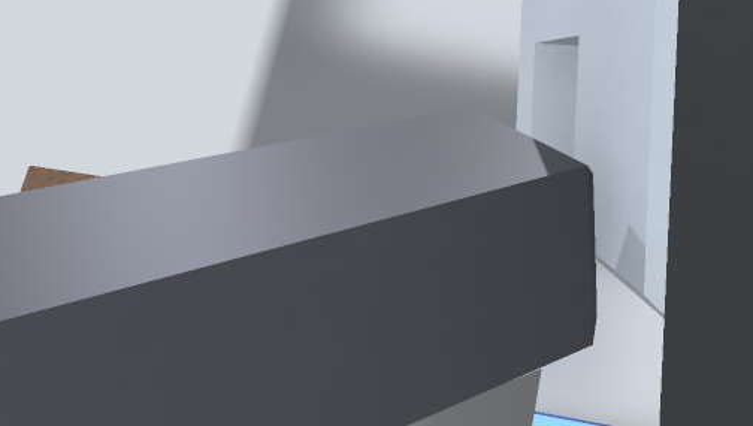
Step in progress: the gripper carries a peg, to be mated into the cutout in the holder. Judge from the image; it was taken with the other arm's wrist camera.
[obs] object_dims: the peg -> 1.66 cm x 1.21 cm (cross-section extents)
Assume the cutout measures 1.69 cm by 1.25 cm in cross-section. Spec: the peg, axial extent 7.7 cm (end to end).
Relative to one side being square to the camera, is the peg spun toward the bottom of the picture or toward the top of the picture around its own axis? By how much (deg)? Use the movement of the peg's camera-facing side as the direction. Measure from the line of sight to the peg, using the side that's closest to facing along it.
26 deg down
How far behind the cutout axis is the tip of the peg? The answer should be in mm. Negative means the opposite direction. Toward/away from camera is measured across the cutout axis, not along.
-10.4
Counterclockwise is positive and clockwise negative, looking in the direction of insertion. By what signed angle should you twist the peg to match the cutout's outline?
+11°
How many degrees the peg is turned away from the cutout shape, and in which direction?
11° clockwise
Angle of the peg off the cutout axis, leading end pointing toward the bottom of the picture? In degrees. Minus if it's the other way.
-13
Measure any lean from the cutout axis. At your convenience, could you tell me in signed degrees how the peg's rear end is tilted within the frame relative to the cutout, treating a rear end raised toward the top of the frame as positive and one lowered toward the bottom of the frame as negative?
-13°
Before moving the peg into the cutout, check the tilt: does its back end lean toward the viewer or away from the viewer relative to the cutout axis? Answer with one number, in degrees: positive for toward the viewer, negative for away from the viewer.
+16
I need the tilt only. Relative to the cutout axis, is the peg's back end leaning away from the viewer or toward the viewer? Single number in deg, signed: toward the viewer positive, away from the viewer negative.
+16
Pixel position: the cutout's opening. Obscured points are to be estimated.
(551, 111)
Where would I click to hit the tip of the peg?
(539, 209)
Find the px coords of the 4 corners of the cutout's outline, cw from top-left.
(534, 43), (579, 35), (572, 198), (529, 170)
